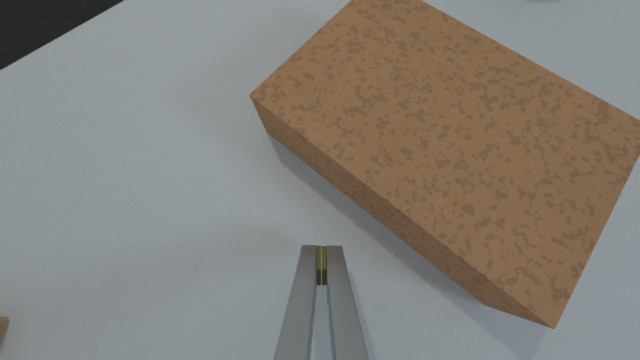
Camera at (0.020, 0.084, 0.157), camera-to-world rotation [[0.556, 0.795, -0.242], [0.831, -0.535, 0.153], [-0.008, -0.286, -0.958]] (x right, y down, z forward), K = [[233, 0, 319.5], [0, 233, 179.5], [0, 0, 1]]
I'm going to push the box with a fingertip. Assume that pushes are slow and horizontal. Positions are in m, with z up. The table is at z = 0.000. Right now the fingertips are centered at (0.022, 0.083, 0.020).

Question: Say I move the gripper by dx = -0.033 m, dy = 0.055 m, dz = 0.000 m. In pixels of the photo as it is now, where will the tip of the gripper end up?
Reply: (364, 157)

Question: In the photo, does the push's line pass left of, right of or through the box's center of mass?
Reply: Left of it

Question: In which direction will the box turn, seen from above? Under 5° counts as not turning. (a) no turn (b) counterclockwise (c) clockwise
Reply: c

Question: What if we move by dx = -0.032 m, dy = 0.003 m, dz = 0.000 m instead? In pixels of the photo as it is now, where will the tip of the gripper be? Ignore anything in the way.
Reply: (295, 204)
